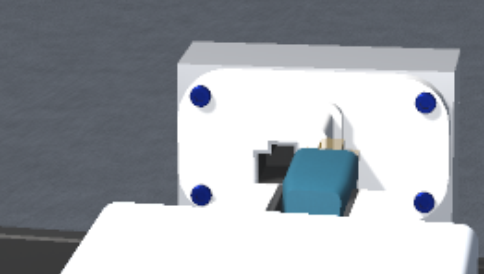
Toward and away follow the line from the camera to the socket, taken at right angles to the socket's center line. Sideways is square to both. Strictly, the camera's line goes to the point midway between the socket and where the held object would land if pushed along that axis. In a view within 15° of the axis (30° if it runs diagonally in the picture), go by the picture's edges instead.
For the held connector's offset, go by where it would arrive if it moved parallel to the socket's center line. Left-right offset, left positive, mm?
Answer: -9.4 mm
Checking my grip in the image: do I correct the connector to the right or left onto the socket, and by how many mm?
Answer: Left, 9.4 mm
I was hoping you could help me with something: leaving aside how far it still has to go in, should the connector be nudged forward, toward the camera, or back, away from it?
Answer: back
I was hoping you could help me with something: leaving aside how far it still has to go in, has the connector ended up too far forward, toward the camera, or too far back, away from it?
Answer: forward
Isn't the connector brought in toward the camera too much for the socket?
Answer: Yes
